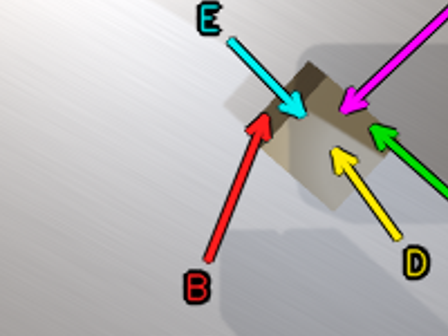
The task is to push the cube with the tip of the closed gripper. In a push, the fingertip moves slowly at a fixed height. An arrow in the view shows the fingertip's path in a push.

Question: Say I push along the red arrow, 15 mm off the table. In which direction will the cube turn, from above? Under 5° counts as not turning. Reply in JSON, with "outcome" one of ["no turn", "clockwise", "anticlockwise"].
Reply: {"outcome": "clockwise"}
